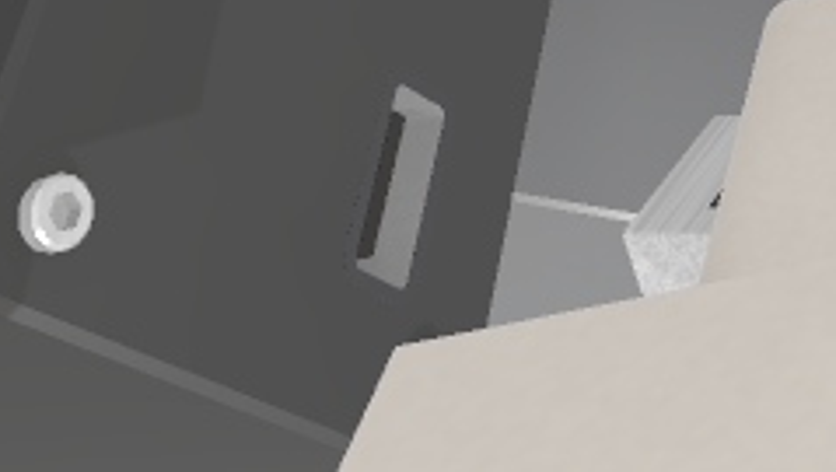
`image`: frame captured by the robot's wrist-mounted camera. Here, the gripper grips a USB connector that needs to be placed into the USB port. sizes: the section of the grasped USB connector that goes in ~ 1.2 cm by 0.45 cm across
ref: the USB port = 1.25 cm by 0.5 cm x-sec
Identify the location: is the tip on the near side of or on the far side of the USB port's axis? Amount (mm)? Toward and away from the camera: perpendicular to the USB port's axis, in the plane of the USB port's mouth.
near side, 1.9 mm

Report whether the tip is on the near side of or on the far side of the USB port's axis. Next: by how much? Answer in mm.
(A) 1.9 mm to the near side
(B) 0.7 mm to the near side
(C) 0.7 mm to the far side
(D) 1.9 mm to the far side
A

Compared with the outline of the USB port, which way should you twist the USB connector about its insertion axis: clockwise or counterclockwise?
Twist it counterclockwise.

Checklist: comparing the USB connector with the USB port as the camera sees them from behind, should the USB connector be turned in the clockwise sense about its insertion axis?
No

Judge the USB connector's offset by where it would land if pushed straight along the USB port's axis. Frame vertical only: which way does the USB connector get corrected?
Toward the top

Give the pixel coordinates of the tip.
[678, 202]

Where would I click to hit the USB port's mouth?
[401, 184]

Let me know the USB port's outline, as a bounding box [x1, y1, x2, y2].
[353, 82, 445, 291]

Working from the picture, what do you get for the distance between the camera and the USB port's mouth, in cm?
14.9 cm

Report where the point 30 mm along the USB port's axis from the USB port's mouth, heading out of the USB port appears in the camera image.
[779, 113]

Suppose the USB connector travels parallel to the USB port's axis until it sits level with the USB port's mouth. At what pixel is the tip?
[386, 252]

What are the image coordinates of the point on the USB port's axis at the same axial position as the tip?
[687, 131]
